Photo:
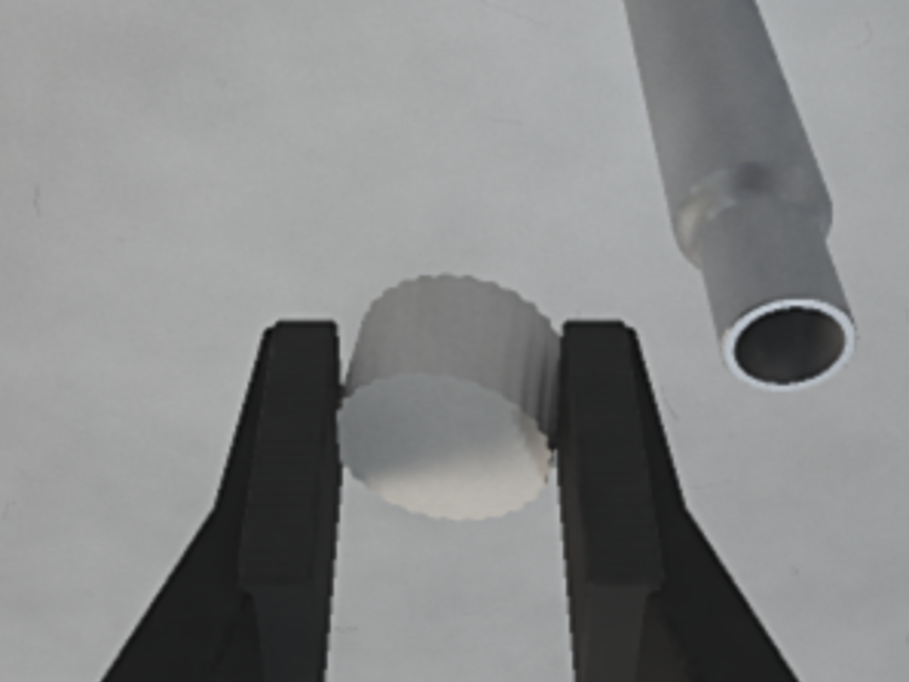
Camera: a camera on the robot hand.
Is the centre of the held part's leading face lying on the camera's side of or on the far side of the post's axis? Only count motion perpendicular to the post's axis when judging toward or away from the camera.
camera's side
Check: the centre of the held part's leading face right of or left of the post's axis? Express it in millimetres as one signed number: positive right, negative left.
-37
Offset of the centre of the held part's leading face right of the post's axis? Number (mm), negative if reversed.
-37
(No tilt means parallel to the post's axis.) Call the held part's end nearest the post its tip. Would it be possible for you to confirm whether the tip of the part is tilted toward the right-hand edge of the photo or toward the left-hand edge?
It is tilted toward the right-hand edge.
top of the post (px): (789, 346)
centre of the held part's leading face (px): (461, 348)
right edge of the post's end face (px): (858, 337)
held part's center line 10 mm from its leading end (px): (446, 420)
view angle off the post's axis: 49°
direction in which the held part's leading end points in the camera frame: [0.17, -0.54, 0.83]
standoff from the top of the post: 4 mm
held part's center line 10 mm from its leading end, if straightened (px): (462, 420)
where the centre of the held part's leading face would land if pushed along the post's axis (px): (461, 325)
